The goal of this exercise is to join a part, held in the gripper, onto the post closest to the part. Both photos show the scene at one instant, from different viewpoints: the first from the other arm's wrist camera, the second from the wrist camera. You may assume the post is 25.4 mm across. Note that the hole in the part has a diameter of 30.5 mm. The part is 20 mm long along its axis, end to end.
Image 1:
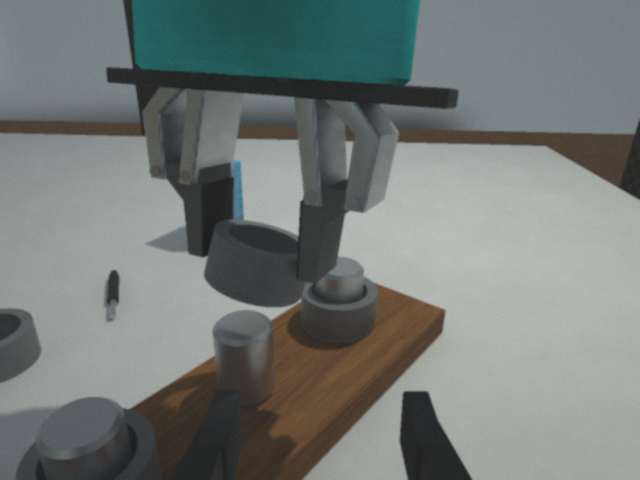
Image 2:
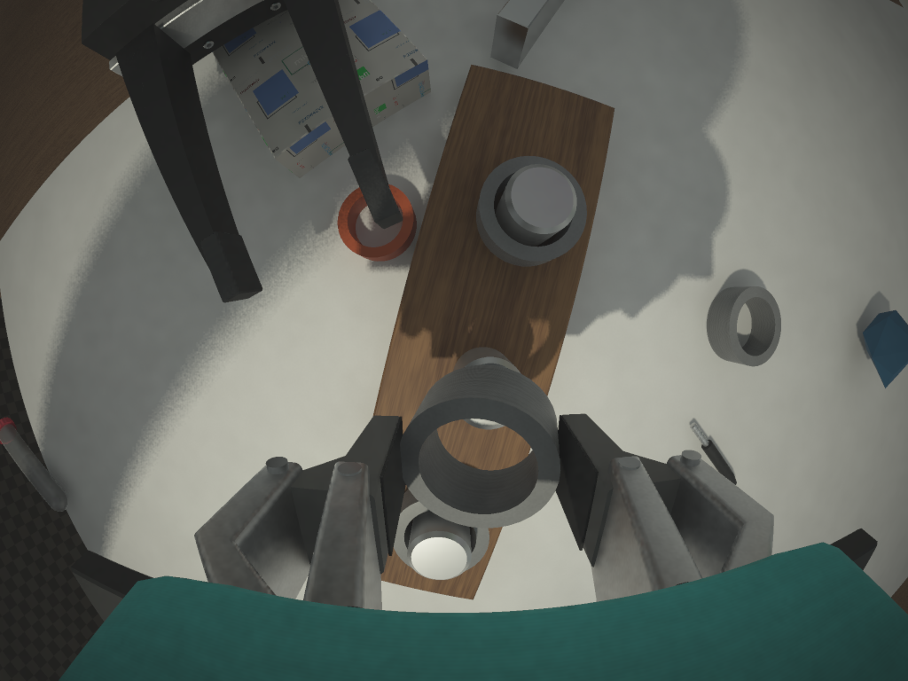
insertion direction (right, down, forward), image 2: [0.00, -0.09, 1.00]
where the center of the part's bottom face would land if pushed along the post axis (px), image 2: [482, 413]
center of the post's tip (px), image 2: [490, 395]
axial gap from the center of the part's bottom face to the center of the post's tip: 17.1 mm
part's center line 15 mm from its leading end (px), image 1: [262, 250]

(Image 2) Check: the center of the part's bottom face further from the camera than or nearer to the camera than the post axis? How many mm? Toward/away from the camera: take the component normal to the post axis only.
5.3 mm further

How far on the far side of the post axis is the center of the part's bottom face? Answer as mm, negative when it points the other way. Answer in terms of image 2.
+5.3
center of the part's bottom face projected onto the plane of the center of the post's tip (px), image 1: [255, 317]

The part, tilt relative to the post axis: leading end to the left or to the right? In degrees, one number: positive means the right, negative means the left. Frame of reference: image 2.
+15

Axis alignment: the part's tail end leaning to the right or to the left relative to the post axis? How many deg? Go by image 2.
15° left

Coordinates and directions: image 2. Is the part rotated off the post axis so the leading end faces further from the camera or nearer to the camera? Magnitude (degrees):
9° nearer

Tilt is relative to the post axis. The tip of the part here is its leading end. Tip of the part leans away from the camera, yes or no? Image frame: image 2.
No
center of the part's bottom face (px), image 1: [253, 283]
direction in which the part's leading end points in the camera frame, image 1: [-0.28, 0.92, 0.28]
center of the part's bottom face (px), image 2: [487, 429]
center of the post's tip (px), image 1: [242, 324]
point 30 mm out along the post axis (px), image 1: [238, 260]
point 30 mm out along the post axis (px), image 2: [500, 421]

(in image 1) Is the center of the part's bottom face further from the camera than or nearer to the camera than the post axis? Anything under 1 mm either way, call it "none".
further

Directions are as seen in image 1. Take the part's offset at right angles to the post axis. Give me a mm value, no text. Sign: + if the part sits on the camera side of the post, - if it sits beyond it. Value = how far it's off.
-4.0

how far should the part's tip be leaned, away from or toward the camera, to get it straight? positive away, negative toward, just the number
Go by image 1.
+5°
